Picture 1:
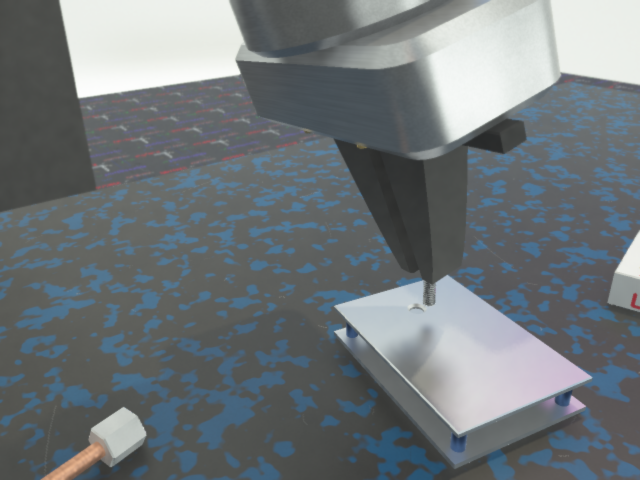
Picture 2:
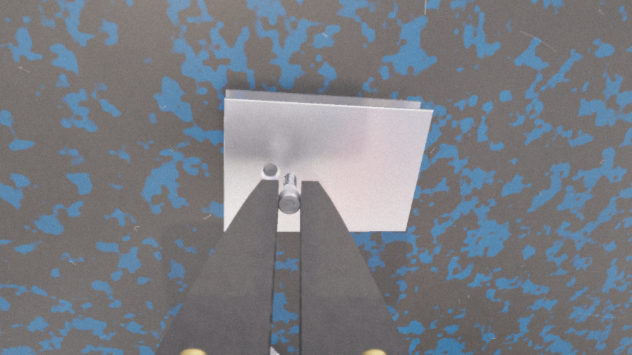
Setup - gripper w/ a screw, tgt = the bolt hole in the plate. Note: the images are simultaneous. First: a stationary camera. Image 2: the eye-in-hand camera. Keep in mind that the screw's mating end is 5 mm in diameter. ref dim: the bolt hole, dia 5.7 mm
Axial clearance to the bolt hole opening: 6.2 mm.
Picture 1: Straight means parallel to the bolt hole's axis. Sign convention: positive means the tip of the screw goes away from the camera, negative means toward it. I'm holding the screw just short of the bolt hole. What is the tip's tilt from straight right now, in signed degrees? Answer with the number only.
-7

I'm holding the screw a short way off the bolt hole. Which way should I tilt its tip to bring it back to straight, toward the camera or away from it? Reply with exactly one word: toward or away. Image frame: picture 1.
away

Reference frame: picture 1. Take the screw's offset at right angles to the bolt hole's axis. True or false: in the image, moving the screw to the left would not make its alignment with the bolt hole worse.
True

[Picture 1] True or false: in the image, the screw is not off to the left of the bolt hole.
True

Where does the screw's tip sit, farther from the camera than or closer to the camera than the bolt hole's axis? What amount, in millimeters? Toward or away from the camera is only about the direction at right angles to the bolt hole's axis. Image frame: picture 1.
closer, 5.5 mm

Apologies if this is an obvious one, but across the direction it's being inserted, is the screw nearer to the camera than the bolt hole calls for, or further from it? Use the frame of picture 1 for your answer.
nearer
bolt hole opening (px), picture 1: (416, 308)
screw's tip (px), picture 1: (428, 303)
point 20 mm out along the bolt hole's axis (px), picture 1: (419, 264)
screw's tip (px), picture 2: (290, 178)
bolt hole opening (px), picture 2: (270, 171)
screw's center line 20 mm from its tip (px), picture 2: (289, 201)
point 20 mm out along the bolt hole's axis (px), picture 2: (273, 195)
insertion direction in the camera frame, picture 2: [-0.15, -0.43, 0.89]
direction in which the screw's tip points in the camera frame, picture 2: [-0.04, -0.38, 0.92]
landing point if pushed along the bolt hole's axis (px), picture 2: (288, 171)
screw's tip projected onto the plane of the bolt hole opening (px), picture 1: (427, 317)

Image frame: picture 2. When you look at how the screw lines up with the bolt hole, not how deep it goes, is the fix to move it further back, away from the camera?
No
